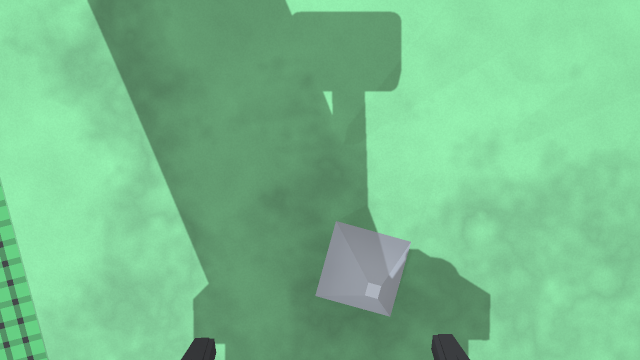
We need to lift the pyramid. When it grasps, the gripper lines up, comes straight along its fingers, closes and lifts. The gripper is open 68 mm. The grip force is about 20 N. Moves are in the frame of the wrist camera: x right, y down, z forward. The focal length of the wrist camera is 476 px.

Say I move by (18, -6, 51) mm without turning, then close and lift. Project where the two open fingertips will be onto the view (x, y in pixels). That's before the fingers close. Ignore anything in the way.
(284, 287) and (444, 285)

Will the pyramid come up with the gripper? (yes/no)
yes

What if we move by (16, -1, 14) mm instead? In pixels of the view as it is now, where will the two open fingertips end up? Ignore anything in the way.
(272, 326) and (469, 323)

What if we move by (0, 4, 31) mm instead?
(234, 327) and (413, 324)
